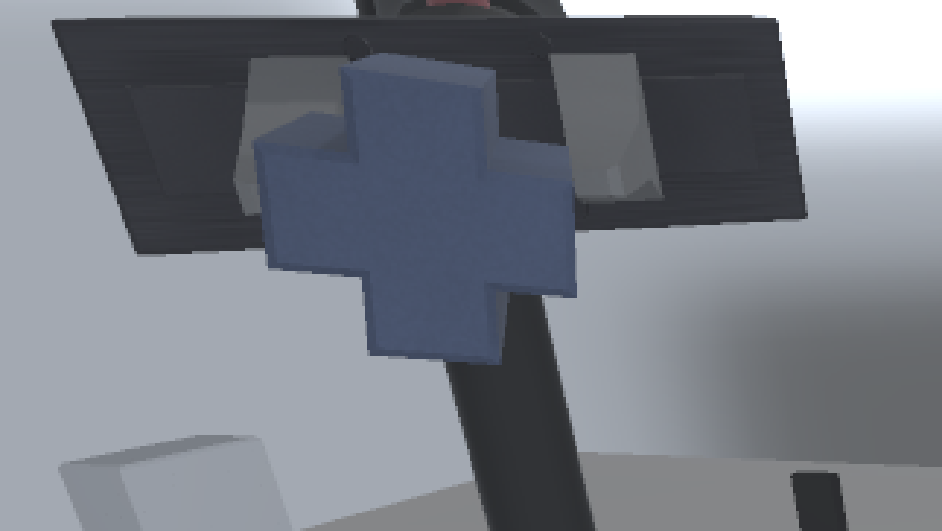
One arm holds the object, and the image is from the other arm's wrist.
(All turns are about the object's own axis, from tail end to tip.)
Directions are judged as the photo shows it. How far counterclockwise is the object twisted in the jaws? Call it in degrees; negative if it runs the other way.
-10

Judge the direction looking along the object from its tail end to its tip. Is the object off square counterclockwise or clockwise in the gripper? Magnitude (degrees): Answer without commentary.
Counterclockwise, 10 deg

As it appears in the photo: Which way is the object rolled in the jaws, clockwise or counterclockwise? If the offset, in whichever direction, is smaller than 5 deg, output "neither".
Clockwise

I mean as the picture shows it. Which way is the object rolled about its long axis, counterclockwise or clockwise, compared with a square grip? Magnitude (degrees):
Clockwise, 10 deg
